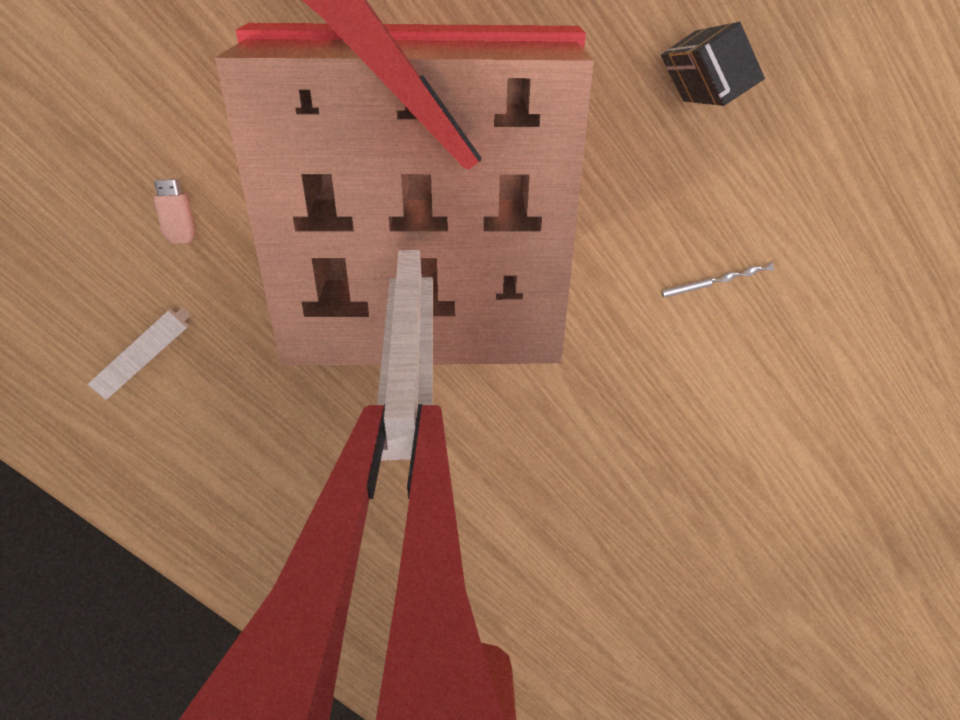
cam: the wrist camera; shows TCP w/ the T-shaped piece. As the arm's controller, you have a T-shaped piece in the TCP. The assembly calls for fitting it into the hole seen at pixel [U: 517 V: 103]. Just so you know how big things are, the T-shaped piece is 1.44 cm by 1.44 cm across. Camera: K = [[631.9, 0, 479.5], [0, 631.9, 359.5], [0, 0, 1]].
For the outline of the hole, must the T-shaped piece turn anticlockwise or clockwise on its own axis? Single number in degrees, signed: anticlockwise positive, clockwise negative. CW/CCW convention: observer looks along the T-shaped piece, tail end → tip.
-0.6
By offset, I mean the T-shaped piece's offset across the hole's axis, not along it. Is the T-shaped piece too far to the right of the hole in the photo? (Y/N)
N
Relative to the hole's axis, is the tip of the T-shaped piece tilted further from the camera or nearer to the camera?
nearer
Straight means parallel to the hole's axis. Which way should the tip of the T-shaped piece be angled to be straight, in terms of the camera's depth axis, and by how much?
Away from the camera, 3.8°
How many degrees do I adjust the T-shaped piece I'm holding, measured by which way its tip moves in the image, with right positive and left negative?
1.7°
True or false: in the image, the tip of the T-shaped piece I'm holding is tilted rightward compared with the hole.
False
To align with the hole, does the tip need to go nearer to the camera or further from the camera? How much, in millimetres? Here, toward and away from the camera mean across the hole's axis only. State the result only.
nearer, 48 mm
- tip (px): [410, 269]
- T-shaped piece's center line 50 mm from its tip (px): [405, 365]
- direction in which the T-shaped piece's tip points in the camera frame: [-0.06, -0.64, 0.77]
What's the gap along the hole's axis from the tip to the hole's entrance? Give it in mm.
Can't tell exactly from nearly end-on: roughly 4 to 26 mm. A look from the side would help.
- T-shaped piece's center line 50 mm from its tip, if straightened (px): [398, 355]
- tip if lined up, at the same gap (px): [522, 119]
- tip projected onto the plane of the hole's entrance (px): [413, 244]
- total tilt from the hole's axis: 4.2 deg
